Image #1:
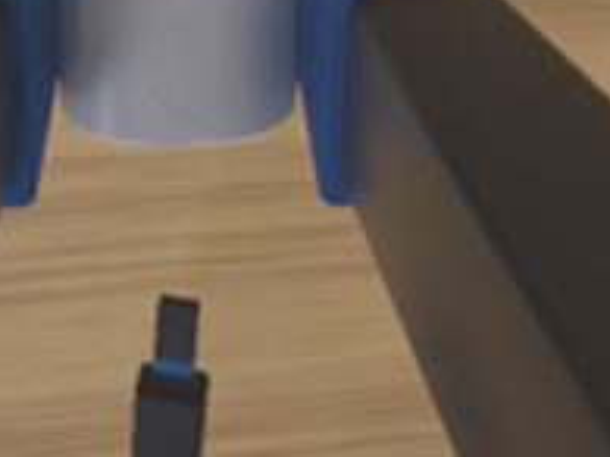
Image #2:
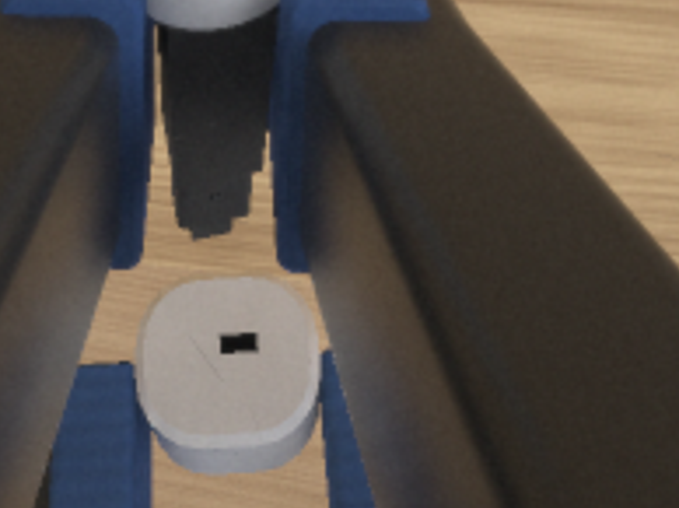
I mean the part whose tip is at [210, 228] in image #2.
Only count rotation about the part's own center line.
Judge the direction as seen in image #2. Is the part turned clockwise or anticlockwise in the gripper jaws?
Anticlockwise
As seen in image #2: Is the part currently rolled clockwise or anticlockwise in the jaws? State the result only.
Anticlockwise
